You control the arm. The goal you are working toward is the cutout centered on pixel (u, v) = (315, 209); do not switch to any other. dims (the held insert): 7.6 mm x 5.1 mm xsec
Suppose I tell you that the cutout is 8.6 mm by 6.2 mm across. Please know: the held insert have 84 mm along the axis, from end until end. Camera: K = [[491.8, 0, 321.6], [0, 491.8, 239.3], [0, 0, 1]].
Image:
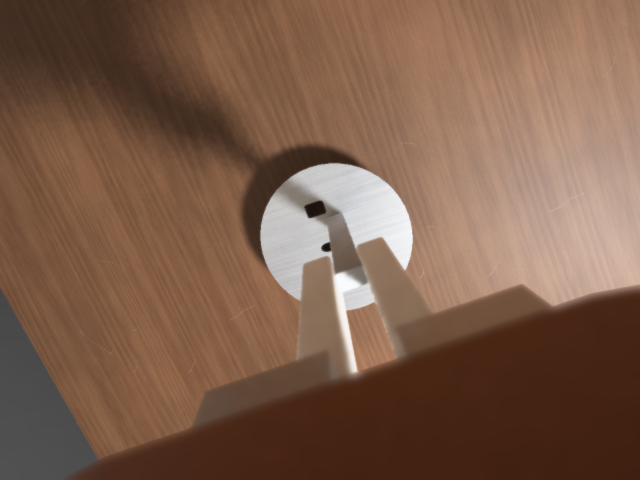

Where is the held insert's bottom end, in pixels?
(336,221)
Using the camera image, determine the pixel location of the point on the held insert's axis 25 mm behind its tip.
(339,233)
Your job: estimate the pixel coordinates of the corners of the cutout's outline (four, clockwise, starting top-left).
(303,205), (322,199), (327,213), (308,219)
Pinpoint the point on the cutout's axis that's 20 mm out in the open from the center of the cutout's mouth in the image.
(308,219)
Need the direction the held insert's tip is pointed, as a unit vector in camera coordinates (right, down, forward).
[-0.02, -0.22, 0.98]
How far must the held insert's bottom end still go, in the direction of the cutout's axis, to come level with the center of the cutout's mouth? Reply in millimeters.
Can't tell exactly when looking along the axis: roughly 0 to 16 mm. A look from the side would help.
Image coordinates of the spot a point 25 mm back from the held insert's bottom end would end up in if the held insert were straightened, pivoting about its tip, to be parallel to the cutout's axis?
(329,236)
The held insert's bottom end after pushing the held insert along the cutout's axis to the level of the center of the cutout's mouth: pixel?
(336,220)
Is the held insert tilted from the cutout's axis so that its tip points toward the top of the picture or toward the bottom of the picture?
down
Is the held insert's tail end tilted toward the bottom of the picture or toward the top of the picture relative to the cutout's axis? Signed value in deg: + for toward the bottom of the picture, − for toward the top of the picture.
-3
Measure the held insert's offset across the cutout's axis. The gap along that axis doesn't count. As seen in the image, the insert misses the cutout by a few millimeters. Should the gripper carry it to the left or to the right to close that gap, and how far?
To the left, 9 mm
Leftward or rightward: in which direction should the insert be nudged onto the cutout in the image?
Leftward
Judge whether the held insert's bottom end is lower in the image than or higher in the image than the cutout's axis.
lower
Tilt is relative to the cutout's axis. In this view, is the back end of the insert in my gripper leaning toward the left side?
No
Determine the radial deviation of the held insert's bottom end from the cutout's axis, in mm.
10
